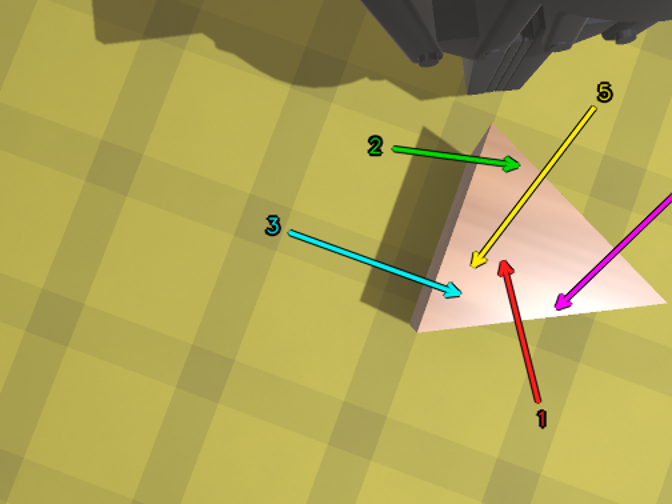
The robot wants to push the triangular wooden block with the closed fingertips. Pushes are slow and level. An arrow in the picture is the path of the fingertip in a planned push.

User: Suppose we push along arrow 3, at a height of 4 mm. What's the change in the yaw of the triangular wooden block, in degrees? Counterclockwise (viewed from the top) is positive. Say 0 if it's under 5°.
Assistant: 33
